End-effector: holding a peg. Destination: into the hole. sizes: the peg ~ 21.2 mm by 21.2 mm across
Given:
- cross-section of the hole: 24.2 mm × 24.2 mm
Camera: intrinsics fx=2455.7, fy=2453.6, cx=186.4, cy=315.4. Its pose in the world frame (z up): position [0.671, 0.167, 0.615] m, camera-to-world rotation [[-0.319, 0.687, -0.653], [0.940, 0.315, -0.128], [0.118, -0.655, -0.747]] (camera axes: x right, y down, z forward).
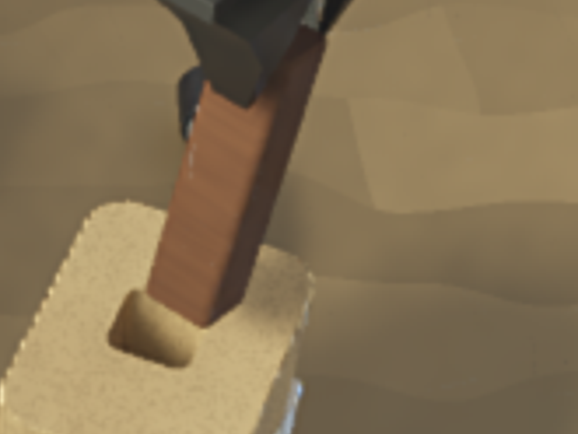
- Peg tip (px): [193, 297]
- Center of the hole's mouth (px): [158, 328]
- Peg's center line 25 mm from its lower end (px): [216, 223]
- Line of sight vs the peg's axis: 53 deg
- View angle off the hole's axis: 41 deg
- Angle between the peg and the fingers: 12 deg
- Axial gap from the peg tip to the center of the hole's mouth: 15 mm
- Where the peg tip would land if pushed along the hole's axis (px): [186, 335]
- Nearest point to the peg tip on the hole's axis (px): [165, 290]
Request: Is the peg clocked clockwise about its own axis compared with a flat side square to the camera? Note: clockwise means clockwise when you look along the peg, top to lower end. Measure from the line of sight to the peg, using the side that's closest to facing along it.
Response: Yes
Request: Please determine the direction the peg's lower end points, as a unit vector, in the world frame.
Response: [0.19, -0.06, -0.98]
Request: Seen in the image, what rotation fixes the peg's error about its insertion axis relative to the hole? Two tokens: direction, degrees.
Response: anticlockwise 17
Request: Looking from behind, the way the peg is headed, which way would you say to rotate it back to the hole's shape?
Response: Counterclockwise.
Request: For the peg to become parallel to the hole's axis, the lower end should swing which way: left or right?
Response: Right
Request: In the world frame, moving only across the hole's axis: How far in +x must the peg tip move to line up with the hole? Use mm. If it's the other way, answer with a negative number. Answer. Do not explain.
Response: 1
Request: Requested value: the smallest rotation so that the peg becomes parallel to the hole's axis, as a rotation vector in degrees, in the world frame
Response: [4, 11, 0]
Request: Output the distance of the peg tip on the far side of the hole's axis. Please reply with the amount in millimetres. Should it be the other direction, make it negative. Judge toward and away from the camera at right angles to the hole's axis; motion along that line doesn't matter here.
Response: -1
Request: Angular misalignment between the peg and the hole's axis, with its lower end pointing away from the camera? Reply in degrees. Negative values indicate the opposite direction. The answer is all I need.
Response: -10
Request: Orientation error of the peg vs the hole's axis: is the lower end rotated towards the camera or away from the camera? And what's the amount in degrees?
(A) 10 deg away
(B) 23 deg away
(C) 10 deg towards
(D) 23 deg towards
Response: C
